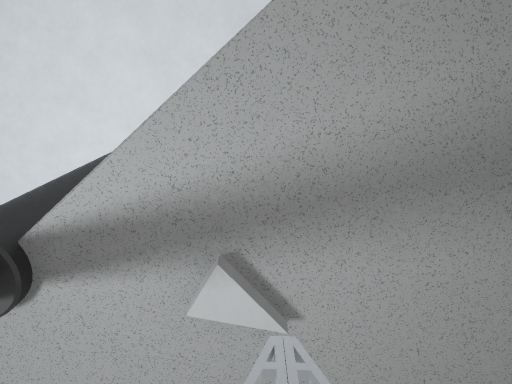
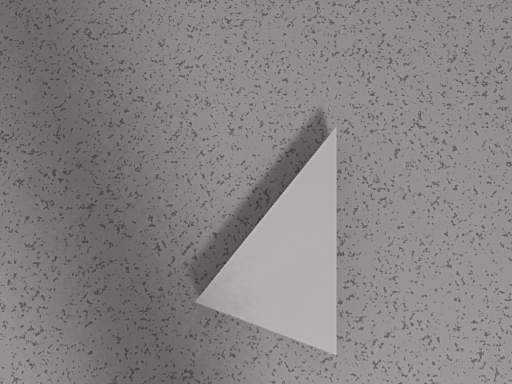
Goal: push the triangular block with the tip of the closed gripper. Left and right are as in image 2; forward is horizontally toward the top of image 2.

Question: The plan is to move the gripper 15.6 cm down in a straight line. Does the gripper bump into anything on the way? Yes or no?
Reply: No
